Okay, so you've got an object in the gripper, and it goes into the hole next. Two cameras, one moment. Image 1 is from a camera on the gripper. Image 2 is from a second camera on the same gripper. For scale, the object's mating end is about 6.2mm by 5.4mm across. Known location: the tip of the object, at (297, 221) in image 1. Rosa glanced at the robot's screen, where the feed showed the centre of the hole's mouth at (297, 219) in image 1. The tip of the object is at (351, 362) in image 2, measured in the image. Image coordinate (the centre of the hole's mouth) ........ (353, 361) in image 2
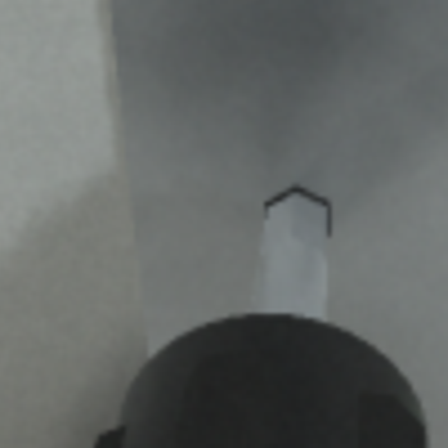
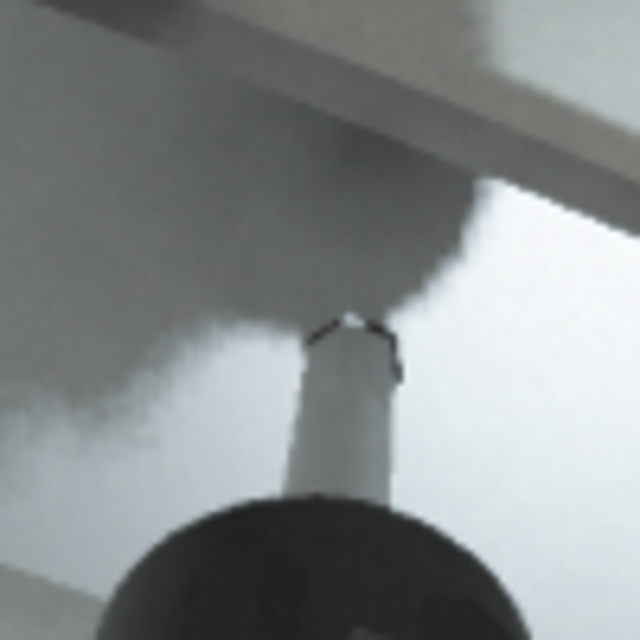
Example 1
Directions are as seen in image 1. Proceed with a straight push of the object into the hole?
Yes. It's lined up and straight, so guide it straight in.
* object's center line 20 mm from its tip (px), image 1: (285, 328)
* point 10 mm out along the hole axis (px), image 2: (344, 433)
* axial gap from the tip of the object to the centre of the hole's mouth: 0.2 mm
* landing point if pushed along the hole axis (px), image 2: (351, 361)
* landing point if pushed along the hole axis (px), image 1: (297, 220)
